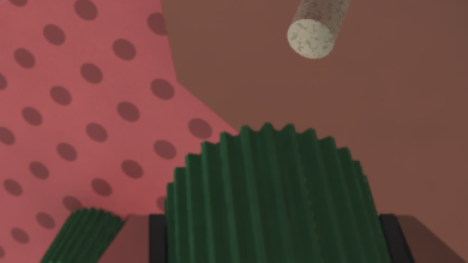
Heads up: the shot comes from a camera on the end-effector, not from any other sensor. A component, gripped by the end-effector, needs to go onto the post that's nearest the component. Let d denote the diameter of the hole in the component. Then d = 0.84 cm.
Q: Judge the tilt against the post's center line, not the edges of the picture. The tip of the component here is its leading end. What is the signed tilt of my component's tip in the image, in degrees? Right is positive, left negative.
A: -22°
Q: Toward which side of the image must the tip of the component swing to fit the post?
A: Right
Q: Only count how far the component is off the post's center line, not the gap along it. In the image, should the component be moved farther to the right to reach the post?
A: No
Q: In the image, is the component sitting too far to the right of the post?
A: Yes
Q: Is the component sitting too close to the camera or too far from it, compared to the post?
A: Too far
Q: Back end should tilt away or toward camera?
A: away
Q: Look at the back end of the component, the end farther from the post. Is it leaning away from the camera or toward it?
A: Toward it
